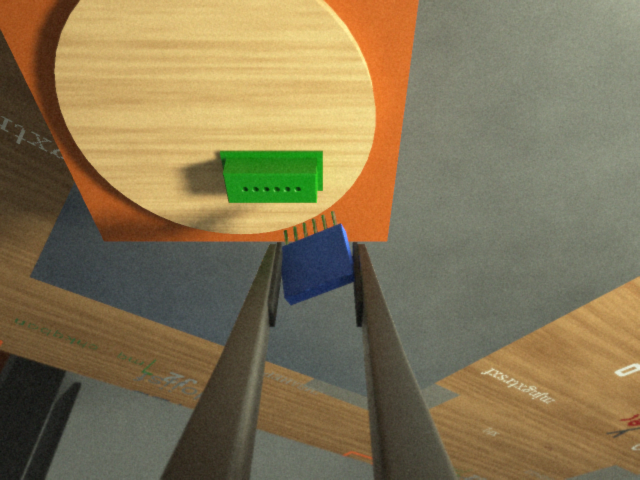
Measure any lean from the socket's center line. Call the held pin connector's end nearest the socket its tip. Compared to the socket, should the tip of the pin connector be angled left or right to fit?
Right.
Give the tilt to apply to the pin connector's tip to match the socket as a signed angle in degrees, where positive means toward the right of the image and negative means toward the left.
+9°
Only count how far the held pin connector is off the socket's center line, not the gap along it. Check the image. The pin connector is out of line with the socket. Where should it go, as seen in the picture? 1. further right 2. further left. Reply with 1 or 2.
2
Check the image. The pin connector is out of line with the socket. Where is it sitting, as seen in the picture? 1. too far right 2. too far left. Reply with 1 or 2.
1
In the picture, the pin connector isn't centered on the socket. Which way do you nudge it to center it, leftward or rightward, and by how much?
Leftward, 13.4 mm
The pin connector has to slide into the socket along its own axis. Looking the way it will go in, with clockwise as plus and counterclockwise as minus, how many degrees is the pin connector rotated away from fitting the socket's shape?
-22°
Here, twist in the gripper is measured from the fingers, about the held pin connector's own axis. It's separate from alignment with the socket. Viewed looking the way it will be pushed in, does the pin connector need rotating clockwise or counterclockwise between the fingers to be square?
clockwise
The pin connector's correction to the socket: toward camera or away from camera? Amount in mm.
Toward camera, 7.8 mm.
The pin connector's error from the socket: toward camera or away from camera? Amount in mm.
Away from camera, 7.8 mm.
